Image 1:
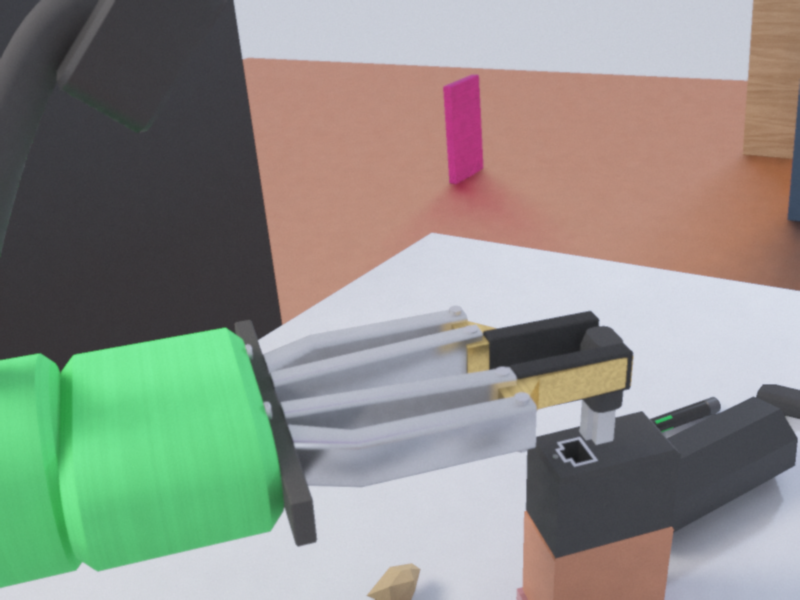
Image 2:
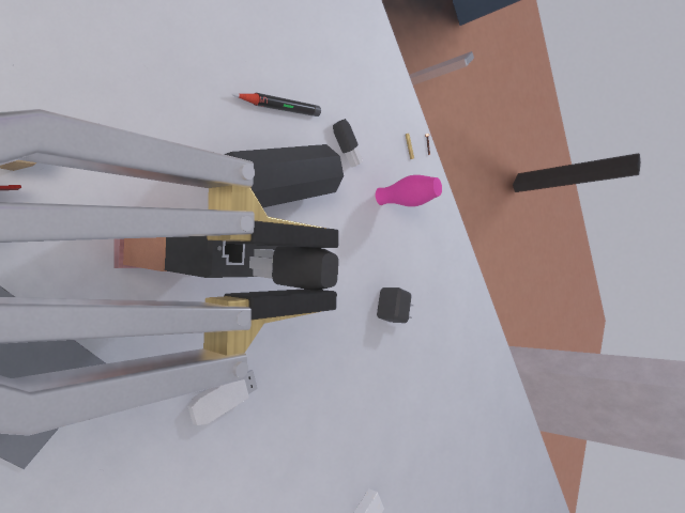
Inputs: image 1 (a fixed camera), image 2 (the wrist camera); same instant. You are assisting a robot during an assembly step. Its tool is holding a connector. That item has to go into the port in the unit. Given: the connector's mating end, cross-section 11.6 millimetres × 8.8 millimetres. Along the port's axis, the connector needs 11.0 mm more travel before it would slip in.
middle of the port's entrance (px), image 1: [577, 451]
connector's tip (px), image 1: [596, 433]
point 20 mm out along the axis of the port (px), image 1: [579, 407]
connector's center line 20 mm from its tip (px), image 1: [600, 387]
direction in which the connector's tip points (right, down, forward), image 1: [0.04, 0.86, 0.51]
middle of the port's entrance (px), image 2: [236, 248]
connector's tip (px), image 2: [259, 262]
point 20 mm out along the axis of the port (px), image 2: [265, 251]
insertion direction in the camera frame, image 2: [-0.76, -0.06, 0.65]
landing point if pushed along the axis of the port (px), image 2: [243, 260]
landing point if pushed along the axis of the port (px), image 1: [595, 457]
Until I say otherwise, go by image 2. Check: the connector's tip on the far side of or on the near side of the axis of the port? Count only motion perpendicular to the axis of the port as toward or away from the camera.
far side
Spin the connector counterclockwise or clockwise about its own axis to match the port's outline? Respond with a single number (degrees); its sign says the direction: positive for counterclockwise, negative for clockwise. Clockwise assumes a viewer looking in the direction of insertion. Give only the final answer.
0
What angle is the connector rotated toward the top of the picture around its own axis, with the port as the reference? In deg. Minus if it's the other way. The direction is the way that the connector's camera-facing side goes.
0
